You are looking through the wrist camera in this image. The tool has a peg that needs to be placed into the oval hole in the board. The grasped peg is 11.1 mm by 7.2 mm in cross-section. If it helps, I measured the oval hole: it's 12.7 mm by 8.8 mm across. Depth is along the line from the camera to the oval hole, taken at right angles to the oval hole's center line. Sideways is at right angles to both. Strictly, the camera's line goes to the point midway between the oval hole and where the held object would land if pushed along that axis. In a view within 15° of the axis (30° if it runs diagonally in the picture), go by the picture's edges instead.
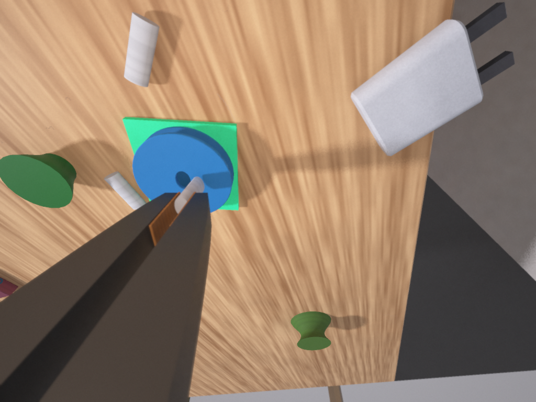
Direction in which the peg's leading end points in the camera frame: [0.01, -0.45, 0.89]
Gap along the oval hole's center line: 3 mm
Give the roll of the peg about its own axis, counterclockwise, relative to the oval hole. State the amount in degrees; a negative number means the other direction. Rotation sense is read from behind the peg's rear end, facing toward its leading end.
3.8
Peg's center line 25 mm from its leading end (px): (183, 204)
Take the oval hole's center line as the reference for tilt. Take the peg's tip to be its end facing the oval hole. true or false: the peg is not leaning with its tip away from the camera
false
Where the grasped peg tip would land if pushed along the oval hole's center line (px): (199, 182)
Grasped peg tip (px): (198, 185)
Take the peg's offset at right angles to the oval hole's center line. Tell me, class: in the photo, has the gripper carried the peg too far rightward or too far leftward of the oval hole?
It has carried it too far rightward.
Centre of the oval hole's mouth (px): (183, 180)
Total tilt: 11.6°
